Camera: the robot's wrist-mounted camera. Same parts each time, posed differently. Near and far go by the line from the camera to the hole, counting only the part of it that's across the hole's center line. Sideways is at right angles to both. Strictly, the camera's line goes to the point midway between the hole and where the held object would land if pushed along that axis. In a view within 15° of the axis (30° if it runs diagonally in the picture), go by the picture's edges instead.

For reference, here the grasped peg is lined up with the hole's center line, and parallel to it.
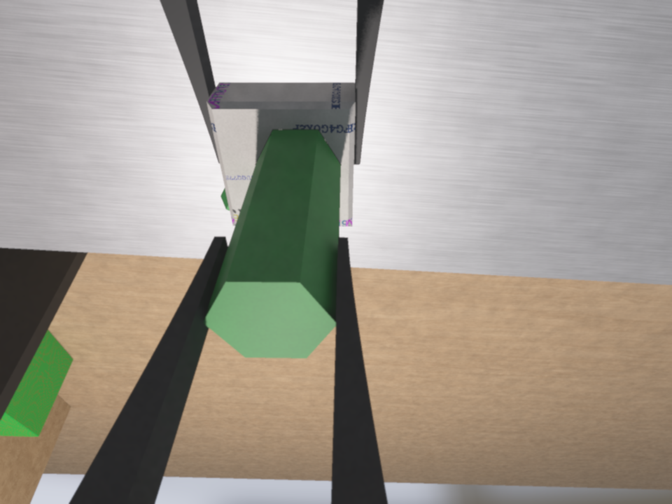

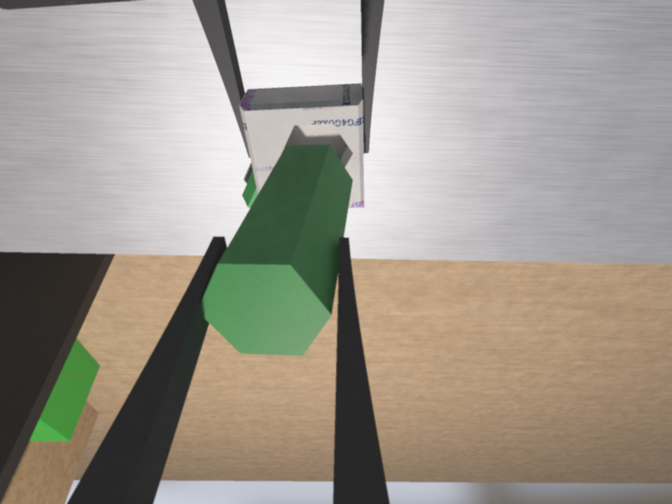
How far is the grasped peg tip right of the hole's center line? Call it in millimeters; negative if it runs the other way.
-1
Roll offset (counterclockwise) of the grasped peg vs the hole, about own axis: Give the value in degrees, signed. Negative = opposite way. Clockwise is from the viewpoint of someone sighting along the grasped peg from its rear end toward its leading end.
0
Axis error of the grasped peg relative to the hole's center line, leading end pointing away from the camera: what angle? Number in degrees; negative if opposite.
6
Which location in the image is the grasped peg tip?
[311, 180]
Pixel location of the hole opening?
[316, 155]
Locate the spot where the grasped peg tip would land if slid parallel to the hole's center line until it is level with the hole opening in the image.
[315, 145]

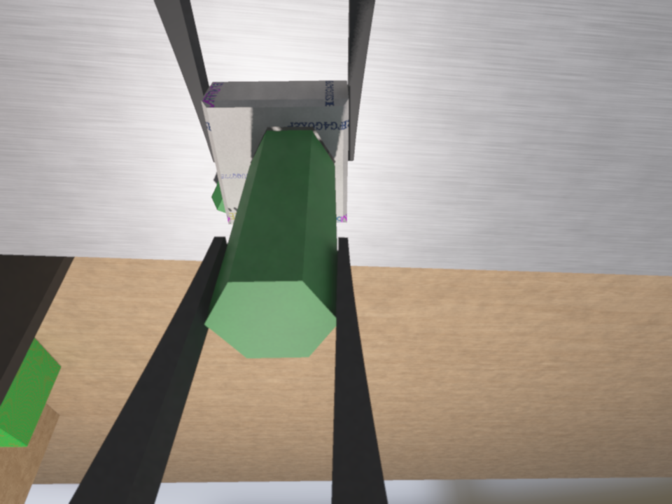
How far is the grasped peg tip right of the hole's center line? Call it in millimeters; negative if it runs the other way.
0
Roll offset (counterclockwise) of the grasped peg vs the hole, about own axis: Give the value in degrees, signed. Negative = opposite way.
0
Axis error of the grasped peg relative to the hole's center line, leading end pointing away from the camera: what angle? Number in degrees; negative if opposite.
0
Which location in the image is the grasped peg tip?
[292, 165]
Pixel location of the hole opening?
[293, 162]
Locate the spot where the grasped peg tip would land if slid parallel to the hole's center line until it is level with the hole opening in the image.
[292, 162]

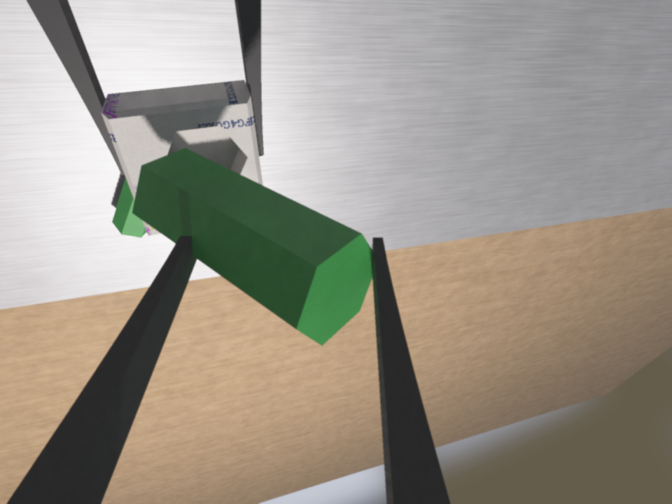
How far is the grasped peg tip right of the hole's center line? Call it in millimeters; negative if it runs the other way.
-12
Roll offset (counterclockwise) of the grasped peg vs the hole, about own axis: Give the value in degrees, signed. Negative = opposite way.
0
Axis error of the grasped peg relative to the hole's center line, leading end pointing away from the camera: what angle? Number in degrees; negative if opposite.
7
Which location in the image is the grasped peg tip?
[175, 192]
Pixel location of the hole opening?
[206, 163]
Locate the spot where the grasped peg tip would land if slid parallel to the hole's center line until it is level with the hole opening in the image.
[174, 165]

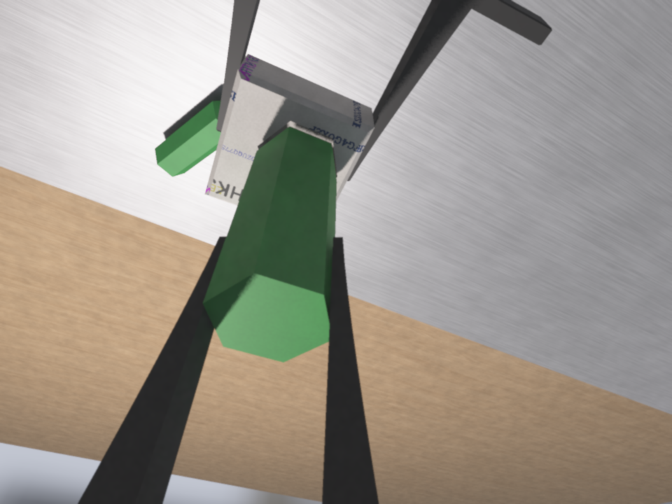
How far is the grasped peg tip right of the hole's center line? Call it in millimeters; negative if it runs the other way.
0
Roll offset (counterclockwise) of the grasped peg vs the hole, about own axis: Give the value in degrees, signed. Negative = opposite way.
0
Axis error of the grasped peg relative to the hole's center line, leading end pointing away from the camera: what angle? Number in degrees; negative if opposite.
0
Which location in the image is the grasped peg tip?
[297, 166]
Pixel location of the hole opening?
[298, 161]
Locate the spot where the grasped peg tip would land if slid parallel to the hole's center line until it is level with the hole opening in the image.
[298, 162]

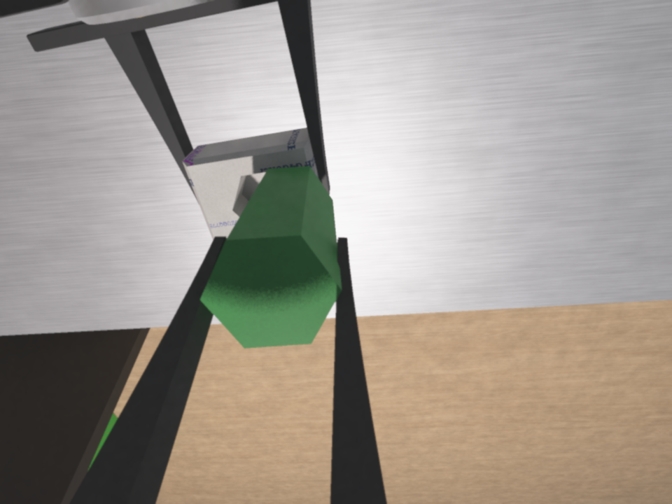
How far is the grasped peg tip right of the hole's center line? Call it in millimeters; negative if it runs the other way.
9
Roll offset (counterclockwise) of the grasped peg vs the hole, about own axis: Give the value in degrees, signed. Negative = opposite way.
-7
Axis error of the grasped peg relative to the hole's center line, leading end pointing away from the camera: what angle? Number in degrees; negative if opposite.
11
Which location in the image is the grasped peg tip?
[292, 202]
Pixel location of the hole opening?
[269, 205]
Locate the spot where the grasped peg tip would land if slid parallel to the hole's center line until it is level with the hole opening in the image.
[294, 196]

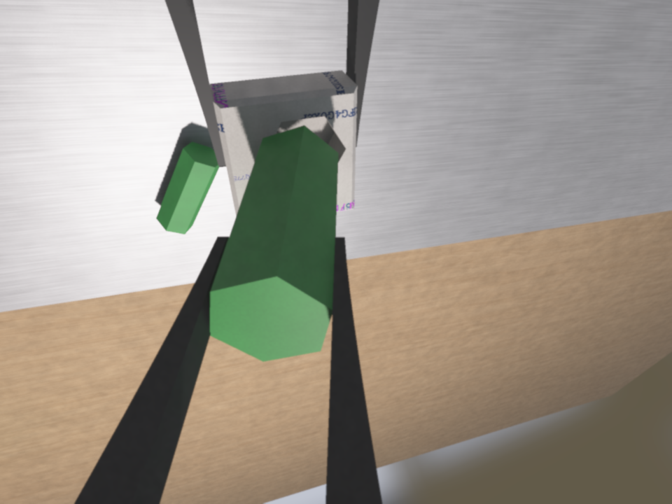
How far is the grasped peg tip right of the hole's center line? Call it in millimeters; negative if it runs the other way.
-5
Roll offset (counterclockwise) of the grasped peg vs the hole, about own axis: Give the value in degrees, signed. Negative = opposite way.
18
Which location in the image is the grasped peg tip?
[297, 165]
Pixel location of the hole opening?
[305, 154]
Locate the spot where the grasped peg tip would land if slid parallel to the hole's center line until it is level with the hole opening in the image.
[295, 158]
